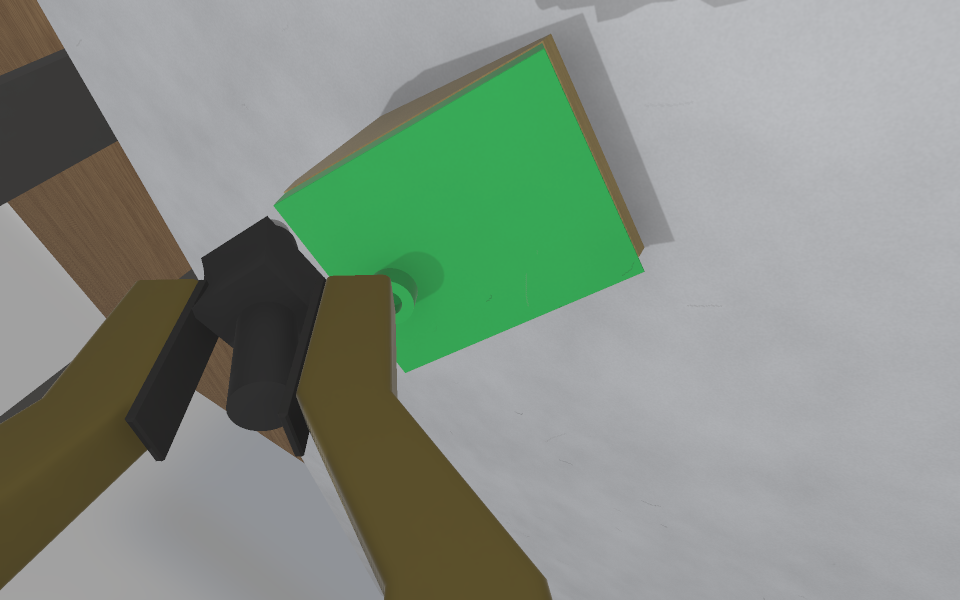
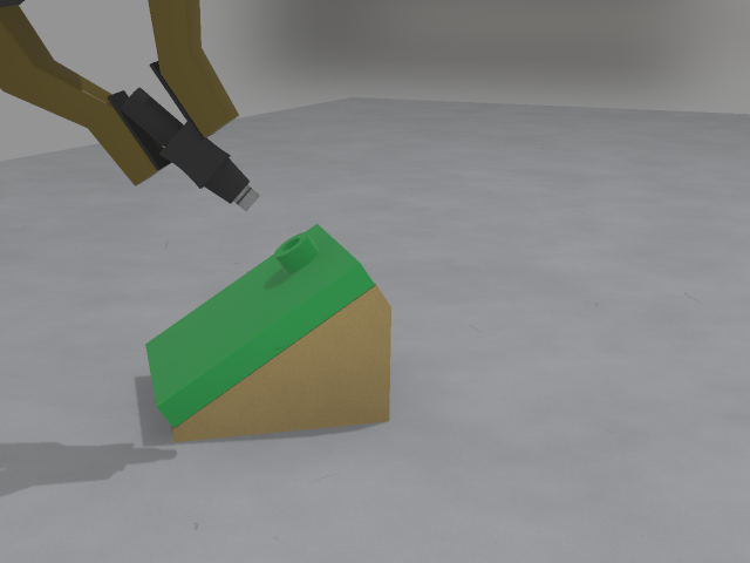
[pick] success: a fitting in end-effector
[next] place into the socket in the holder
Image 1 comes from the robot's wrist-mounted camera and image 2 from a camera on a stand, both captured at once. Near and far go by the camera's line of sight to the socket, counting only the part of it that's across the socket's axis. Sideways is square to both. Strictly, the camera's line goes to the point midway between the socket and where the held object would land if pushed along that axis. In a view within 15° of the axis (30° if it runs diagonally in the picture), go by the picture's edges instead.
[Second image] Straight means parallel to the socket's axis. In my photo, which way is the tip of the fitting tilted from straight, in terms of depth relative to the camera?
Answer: Toward the camera
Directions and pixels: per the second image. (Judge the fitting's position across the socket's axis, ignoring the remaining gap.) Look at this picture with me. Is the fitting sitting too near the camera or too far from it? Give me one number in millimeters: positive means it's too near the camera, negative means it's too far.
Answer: +36.1 mm
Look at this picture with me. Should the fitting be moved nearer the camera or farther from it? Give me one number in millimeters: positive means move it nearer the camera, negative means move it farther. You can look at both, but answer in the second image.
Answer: -36.1 mm
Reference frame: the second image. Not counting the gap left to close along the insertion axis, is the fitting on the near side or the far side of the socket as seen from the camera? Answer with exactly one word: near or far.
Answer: near
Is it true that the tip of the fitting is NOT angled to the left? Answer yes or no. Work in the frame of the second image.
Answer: yes
